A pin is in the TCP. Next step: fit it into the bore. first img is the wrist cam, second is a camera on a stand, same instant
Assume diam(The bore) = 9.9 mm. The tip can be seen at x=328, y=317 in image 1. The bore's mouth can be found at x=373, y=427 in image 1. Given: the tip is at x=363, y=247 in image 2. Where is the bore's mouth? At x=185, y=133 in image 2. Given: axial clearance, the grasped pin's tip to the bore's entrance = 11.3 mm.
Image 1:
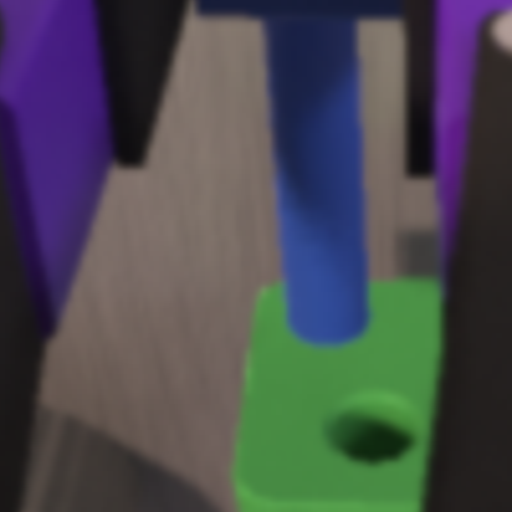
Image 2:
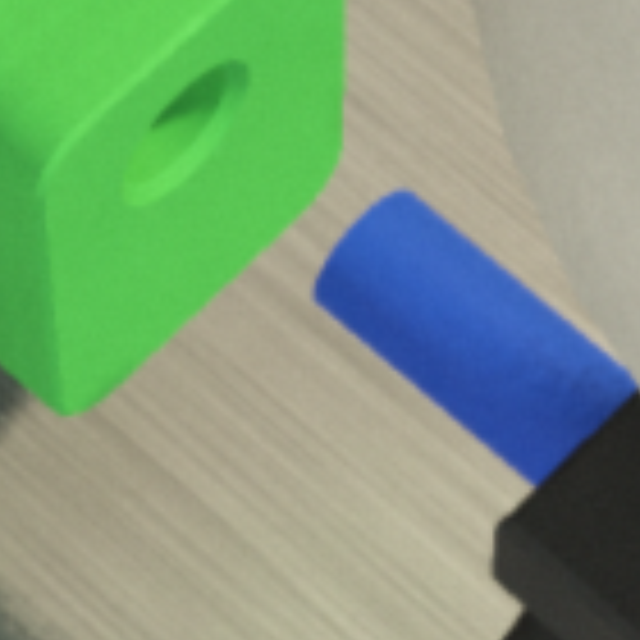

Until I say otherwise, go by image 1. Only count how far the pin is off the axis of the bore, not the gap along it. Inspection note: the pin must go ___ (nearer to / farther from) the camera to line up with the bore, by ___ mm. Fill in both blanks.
Nearer to, 8.6 mm
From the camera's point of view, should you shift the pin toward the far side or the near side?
The near side
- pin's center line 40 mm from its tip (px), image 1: x=311, y=49
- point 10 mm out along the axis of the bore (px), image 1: x=370, y=374
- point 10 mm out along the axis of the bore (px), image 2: x=297, y=226
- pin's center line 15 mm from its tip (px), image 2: x=531, y=387
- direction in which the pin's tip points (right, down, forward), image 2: [-0.73, -0.58, 0.36]
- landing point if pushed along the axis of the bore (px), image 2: x=240, y=144
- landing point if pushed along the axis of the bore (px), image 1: x=333, y=377
